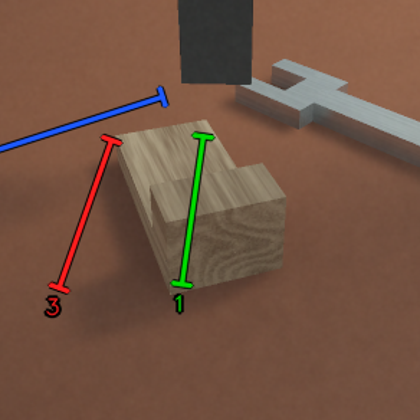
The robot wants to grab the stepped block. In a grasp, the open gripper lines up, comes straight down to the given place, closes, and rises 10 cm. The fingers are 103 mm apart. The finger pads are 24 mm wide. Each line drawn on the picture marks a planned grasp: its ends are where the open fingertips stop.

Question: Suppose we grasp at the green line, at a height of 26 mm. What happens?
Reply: It's held firmly, and lifts cleanly.
